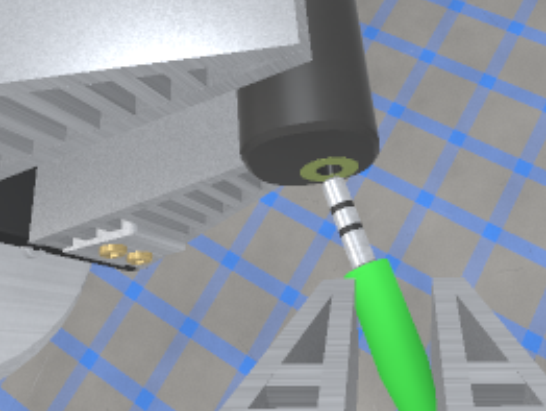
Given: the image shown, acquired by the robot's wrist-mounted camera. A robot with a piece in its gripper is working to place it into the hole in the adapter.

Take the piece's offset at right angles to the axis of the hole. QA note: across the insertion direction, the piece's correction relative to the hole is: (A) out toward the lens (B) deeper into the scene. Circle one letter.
B
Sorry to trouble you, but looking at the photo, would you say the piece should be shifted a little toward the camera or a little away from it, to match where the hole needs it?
away
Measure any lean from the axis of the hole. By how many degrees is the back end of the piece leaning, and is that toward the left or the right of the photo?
13°, toward the right.
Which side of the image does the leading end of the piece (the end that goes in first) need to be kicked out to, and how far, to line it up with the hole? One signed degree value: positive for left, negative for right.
-13°
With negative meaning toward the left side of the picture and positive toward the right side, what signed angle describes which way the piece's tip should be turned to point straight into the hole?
+13°
